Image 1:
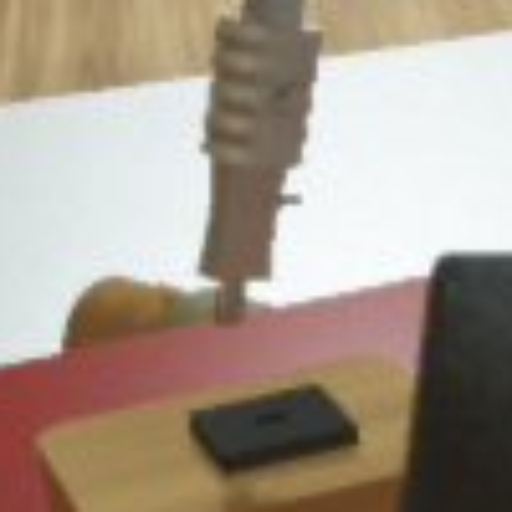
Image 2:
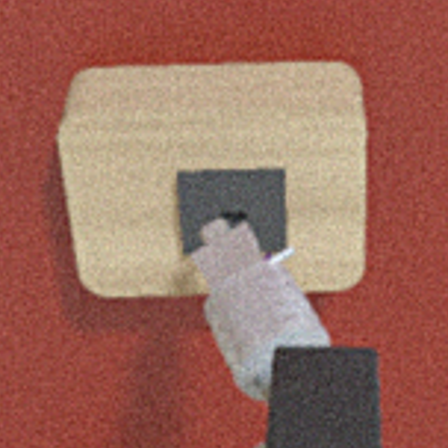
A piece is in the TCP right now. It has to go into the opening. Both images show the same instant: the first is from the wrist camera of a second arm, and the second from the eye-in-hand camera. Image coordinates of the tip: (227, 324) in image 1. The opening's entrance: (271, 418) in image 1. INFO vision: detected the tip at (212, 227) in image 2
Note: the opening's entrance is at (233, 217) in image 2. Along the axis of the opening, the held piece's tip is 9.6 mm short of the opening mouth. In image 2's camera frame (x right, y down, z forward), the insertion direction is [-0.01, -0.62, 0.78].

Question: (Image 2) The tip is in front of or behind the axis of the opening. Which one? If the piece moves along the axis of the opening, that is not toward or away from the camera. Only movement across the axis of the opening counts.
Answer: In front

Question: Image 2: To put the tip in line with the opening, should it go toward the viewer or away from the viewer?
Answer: Away

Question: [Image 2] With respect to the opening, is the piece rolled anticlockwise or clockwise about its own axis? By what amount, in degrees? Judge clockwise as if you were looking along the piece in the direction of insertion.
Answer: Can't tell exactly from this view: somewhere between 9° anticlockwise and 41° anticlockwise. A closer look or another angle would help.

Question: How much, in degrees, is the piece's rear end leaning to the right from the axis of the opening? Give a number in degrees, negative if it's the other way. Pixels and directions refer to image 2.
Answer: 17

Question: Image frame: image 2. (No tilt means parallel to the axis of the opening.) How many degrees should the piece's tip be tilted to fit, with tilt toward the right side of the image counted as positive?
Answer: 17°

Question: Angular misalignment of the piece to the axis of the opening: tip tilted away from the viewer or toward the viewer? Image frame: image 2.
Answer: Away

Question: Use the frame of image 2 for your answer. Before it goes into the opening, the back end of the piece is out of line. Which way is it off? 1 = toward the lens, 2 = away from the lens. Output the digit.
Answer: 1
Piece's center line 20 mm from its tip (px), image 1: (254, 136)
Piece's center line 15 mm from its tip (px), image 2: (244, 287)
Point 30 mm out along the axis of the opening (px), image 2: (227, 357)
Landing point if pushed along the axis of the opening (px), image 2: (215, 187)
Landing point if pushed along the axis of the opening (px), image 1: (238, 406)
